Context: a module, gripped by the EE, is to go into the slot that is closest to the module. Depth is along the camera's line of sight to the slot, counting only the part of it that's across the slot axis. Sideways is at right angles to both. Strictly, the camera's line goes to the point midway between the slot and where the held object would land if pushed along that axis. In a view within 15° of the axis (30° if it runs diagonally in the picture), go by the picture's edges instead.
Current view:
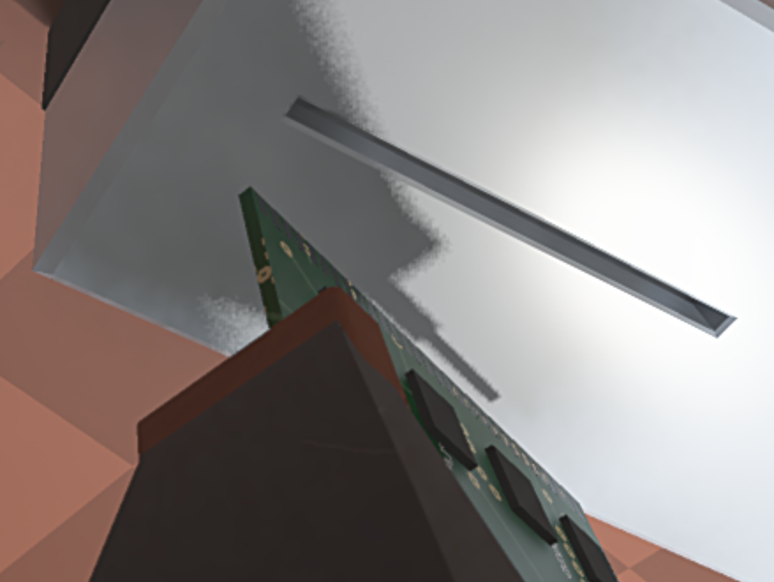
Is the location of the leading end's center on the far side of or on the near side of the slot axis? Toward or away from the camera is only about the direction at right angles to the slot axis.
far side

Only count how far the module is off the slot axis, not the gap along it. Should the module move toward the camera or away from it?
toward

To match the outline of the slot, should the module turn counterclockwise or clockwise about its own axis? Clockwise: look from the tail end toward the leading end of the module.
counterclockwise

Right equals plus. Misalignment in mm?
-17 mm

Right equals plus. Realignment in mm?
17 mm
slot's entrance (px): (520, 223)
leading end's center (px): (421, 360)
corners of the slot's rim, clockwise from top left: (299, 99), (732, 319), (716, 334), (285, 118)

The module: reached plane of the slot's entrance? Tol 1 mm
no
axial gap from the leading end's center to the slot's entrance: 10 mm
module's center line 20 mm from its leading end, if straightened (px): (479, 502)
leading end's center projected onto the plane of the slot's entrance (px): (398, 302)
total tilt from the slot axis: 0°
